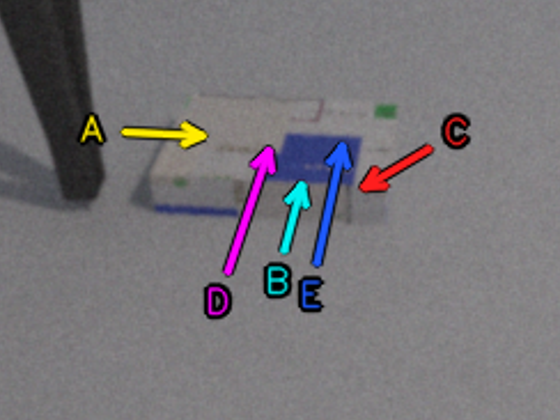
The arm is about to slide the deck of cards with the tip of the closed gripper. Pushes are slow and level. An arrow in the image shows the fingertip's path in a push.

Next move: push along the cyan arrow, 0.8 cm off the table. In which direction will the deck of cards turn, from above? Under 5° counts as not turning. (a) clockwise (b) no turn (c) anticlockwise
c
